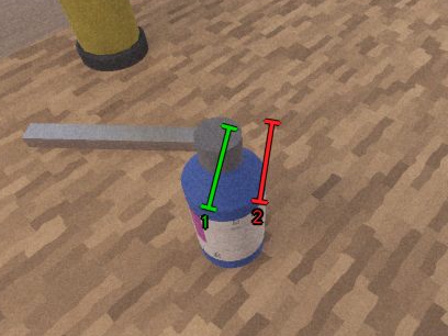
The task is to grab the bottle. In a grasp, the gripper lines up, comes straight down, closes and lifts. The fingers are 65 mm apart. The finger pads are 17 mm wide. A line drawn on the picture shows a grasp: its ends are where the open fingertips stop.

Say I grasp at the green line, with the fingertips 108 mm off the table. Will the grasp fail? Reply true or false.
false
